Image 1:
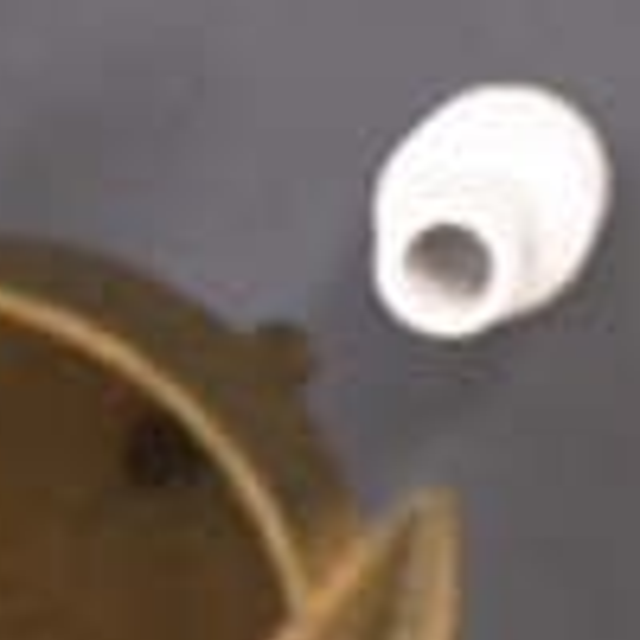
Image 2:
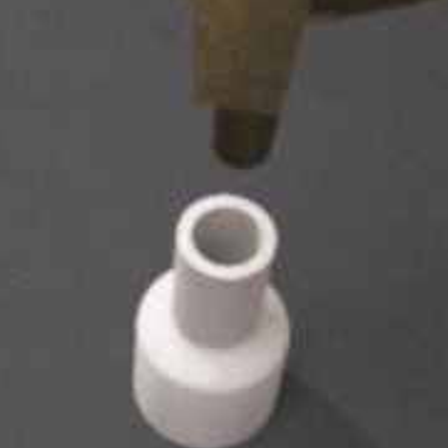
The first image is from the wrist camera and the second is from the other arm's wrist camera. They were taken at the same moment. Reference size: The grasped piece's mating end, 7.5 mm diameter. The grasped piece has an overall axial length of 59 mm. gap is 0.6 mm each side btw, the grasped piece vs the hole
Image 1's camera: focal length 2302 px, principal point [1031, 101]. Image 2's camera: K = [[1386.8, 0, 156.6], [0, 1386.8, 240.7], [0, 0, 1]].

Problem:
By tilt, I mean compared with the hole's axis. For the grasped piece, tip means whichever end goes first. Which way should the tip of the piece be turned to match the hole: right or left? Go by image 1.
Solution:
Left
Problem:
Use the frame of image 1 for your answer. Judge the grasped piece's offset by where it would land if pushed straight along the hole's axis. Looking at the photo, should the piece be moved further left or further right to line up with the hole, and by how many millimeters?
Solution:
Further right, 8.0 mm
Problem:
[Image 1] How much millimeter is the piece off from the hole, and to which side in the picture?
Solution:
8.0 mm to the left
